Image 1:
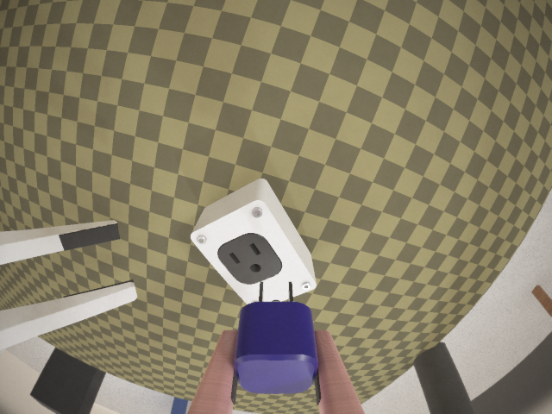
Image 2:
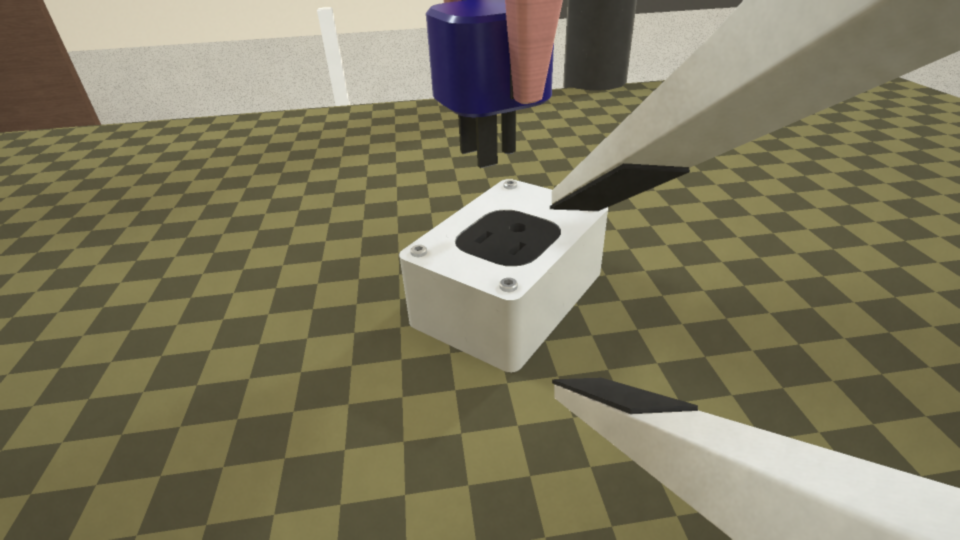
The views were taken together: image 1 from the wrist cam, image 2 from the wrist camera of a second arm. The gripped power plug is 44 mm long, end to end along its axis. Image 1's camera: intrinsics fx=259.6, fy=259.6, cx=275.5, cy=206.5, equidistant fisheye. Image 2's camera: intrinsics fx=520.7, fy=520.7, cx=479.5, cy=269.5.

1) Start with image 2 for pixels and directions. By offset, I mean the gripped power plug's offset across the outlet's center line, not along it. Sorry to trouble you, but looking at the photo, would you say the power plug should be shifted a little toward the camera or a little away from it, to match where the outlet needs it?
toward
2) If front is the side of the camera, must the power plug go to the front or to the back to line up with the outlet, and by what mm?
To the front, 13.1 mm.
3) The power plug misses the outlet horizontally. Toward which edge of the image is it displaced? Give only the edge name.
left
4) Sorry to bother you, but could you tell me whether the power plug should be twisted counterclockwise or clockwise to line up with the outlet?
Counterclockwise
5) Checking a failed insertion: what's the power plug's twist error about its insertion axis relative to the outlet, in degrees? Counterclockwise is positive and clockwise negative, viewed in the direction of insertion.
-29°
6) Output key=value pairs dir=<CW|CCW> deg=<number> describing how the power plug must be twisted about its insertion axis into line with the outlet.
dir=CCW deg=29
